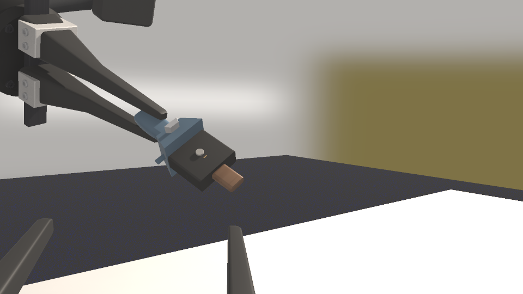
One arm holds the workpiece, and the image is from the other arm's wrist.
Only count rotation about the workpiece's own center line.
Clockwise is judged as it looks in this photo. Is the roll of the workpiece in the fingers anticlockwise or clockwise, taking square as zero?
anticlockwise
